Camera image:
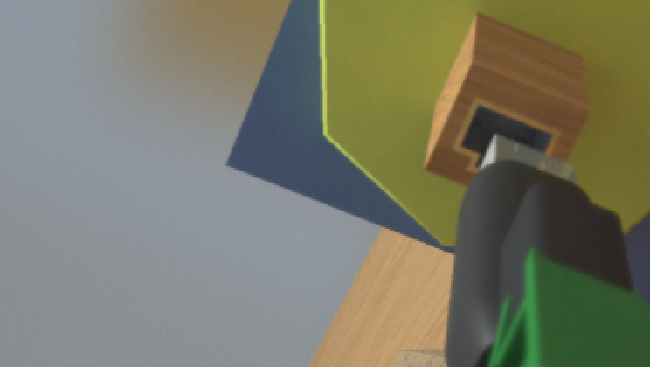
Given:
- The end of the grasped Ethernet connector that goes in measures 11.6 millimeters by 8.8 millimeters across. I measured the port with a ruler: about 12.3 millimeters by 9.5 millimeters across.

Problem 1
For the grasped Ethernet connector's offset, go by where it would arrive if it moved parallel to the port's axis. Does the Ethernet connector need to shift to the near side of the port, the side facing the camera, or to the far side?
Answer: far
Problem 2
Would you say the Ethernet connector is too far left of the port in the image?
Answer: No
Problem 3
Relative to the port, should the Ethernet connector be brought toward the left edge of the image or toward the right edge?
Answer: It should be brought toward the left edge.
